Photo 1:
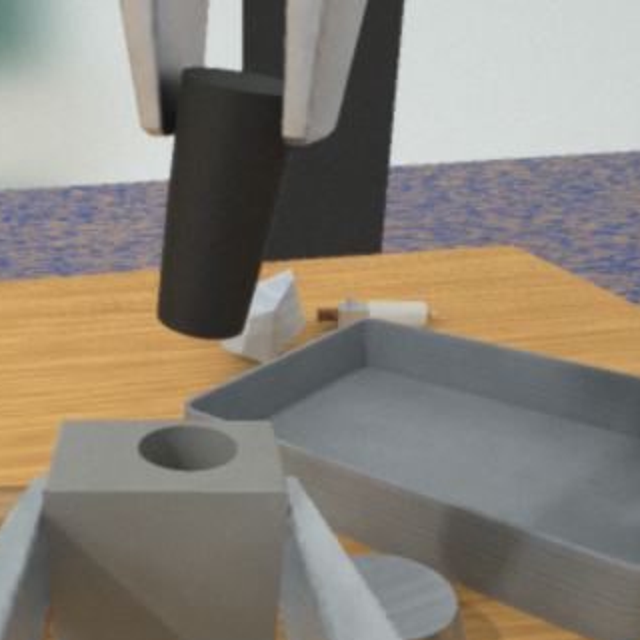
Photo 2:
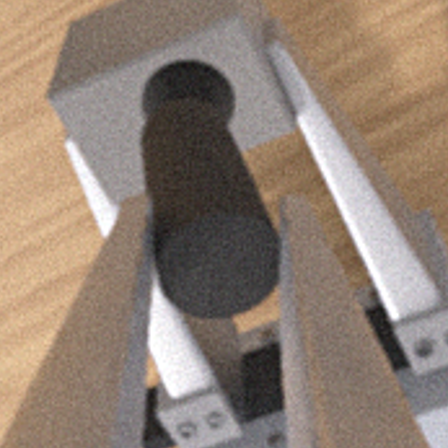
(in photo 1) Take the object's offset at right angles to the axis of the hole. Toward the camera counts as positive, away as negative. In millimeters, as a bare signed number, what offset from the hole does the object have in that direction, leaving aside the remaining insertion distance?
-4
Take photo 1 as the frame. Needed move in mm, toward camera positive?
4 mm
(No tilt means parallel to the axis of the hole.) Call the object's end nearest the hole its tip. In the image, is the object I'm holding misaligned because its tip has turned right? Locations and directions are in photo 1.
No
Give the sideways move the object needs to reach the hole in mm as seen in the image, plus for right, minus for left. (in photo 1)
-2 mm
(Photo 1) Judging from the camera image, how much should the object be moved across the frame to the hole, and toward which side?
2 mm toward the left
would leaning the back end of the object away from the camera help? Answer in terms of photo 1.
yes
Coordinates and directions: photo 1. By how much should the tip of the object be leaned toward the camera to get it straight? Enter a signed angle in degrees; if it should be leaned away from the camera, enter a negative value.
5°
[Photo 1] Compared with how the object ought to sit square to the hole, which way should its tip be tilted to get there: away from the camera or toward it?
Toward it
